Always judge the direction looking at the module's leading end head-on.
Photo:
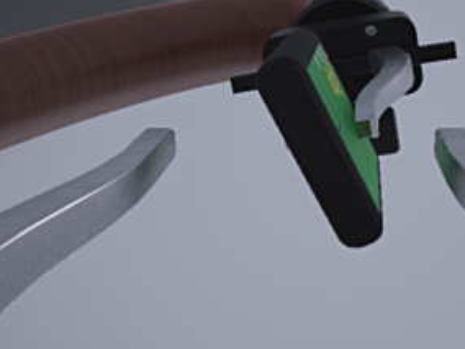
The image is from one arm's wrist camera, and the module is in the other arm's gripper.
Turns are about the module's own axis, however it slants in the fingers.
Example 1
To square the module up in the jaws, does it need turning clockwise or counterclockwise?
Clockwise
